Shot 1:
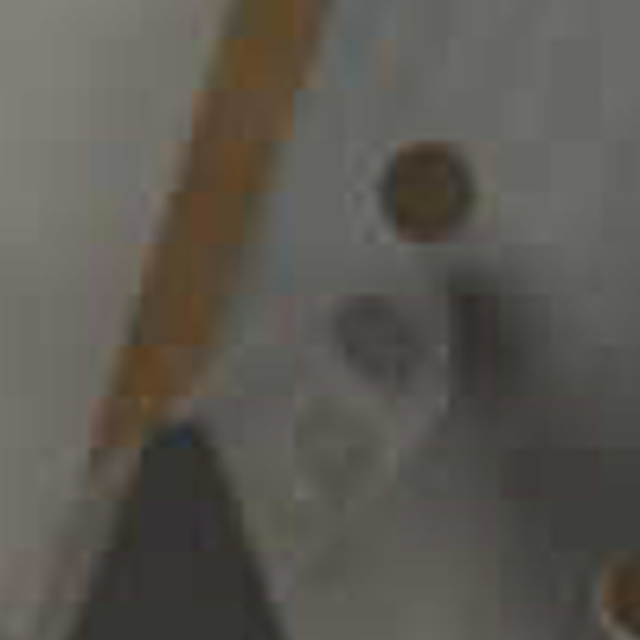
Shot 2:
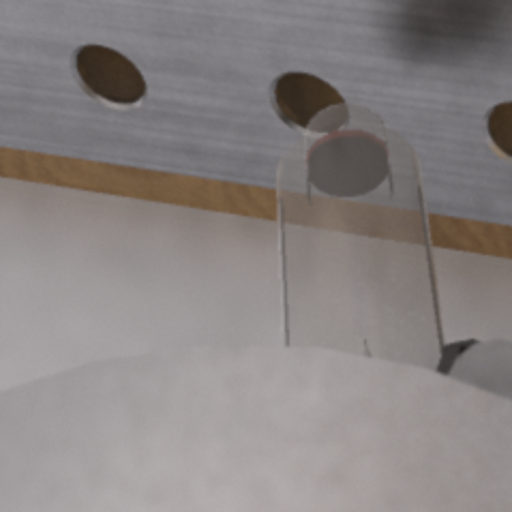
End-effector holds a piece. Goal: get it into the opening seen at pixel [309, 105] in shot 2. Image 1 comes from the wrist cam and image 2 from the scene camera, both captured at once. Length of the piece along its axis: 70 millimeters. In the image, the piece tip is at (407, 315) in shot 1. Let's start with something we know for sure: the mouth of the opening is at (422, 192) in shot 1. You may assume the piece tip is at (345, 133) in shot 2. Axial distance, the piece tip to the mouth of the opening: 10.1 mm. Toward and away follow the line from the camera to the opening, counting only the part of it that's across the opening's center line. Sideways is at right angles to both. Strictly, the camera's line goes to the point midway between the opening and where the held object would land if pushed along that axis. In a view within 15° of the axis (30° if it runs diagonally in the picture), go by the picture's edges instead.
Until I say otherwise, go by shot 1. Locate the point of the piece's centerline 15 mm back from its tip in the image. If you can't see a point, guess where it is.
(330, 392)

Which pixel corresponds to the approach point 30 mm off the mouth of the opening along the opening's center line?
(315, 190)

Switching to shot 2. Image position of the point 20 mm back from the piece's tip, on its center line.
(356, 252)

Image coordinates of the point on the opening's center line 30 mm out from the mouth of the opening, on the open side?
(201, 270)

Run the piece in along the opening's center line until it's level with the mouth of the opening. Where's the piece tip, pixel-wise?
(377, 81)

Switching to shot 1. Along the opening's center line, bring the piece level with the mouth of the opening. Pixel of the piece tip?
(437, 308)

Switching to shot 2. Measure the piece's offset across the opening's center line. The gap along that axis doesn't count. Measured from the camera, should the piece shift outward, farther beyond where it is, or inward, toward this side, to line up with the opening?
Outward

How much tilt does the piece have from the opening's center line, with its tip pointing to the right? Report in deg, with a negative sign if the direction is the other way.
-22.8

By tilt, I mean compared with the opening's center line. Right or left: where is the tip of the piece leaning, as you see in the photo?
left

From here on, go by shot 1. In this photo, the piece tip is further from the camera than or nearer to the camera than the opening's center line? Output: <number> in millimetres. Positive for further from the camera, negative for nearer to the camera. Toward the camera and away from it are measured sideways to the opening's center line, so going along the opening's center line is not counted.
-0.6
